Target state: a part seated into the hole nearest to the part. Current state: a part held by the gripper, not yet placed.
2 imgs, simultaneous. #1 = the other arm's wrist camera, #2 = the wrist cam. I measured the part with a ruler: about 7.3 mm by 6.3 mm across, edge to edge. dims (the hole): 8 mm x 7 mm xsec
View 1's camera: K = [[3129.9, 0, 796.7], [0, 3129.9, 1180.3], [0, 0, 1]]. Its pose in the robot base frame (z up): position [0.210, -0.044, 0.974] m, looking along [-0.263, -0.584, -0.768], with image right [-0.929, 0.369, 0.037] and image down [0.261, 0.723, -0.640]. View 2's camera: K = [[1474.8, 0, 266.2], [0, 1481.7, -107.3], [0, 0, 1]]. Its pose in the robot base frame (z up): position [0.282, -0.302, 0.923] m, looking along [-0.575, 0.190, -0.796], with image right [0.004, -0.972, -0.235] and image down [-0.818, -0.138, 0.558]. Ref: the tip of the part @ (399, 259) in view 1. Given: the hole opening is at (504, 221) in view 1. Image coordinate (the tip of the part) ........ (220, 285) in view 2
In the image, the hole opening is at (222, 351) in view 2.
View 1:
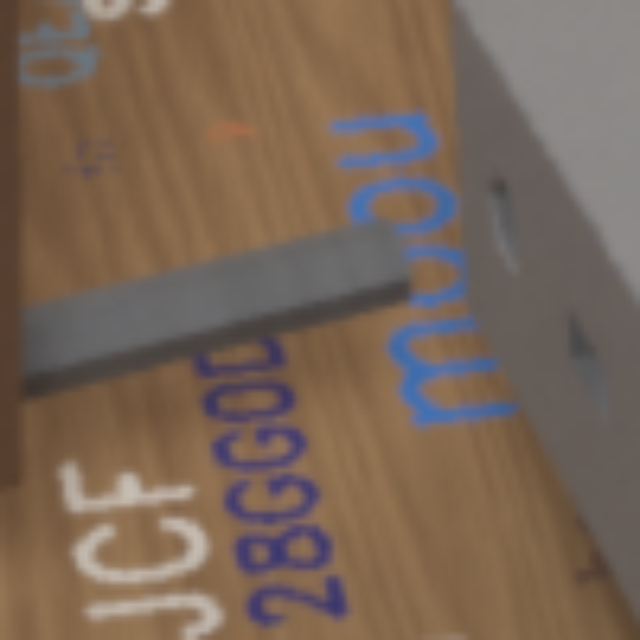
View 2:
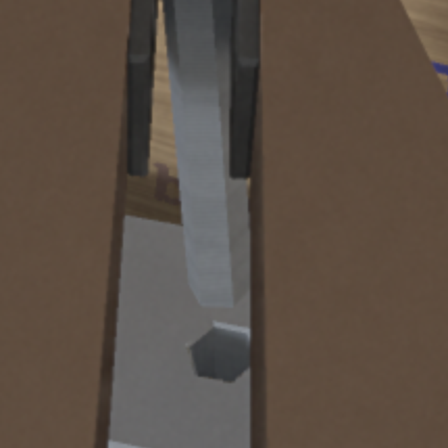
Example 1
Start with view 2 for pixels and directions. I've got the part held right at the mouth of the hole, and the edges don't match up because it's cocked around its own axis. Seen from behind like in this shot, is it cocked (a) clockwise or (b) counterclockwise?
b
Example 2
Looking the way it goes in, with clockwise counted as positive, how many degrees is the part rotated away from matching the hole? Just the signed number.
-8
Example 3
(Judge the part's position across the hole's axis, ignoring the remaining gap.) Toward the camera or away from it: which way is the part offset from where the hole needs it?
Away
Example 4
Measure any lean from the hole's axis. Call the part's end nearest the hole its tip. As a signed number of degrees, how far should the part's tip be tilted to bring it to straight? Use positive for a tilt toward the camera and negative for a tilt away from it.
-3°
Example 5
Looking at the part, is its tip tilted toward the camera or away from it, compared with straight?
toward
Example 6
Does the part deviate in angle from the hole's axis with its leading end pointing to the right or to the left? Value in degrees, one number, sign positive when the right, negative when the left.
2
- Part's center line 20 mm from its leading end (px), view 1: (175, 316)
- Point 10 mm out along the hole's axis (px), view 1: (392, 242)
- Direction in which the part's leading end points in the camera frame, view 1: [0.91, -0.32, 0.27]
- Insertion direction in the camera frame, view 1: [0.93, -0.26, 0.26]
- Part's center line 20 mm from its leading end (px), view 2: (210, 151)
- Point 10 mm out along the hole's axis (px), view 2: (221, 293)
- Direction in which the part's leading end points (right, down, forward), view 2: [0.04, 0.84, 0.54]
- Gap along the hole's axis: 9.7 mm
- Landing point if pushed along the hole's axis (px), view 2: (221, 340)
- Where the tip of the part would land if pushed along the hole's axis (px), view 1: (506, 238)
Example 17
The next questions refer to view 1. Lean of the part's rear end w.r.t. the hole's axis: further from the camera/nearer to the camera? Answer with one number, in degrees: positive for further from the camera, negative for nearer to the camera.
-1
